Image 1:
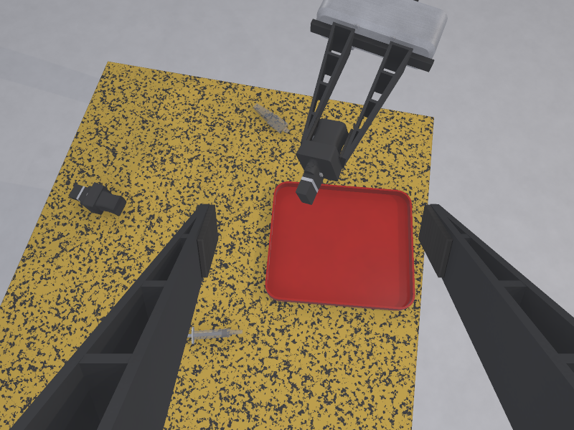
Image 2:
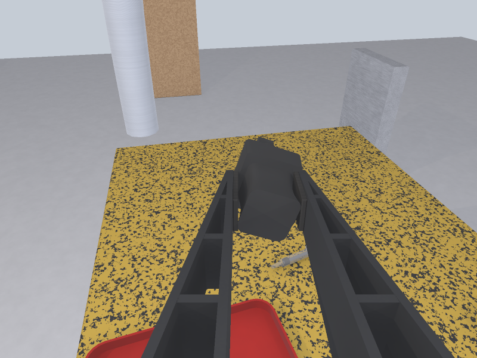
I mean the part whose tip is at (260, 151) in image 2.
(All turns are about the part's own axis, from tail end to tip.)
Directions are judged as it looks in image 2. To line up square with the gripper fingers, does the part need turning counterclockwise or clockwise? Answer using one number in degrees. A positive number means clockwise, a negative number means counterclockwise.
-18

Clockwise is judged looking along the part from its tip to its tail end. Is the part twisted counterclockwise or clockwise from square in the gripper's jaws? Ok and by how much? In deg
Counterclockwise, 18 deg

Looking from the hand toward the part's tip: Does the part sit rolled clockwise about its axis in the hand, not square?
Yes

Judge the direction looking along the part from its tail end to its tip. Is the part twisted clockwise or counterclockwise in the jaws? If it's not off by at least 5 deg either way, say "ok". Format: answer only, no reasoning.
Clockwise
